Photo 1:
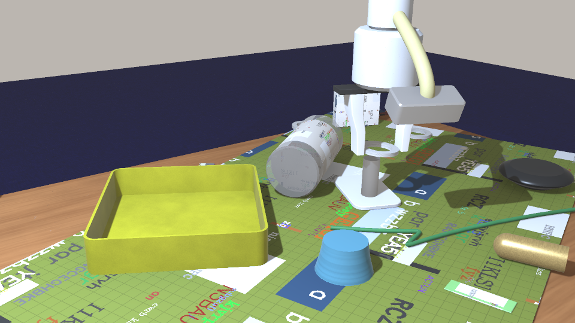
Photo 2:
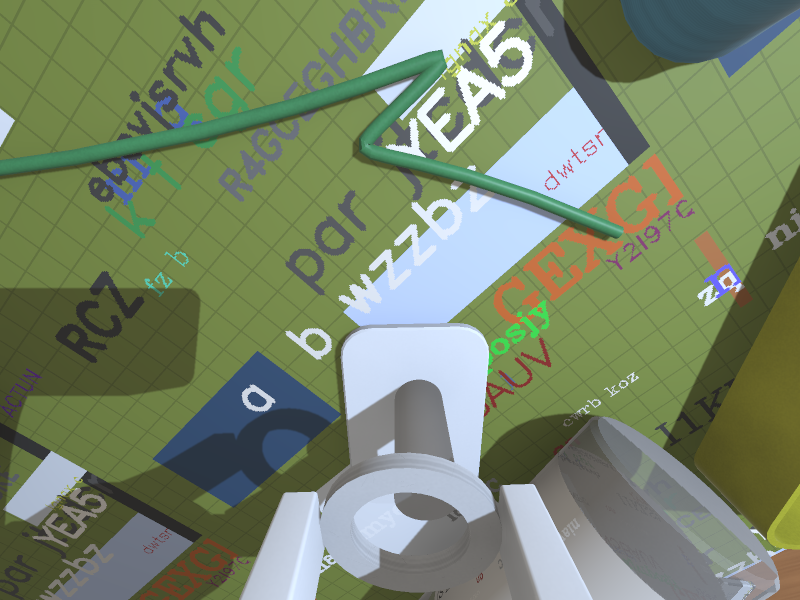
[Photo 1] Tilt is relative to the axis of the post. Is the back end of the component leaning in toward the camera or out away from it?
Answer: away
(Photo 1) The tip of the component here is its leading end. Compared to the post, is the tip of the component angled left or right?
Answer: Left.
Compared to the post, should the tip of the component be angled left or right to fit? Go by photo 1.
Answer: Right.
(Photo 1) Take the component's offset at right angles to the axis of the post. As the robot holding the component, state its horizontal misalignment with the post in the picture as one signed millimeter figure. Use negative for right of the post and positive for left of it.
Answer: -6.8 mm
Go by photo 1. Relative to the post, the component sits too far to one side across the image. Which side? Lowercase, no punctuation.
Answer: right
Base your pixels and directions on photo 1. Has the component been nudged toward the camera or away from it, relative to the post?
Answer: Toward it
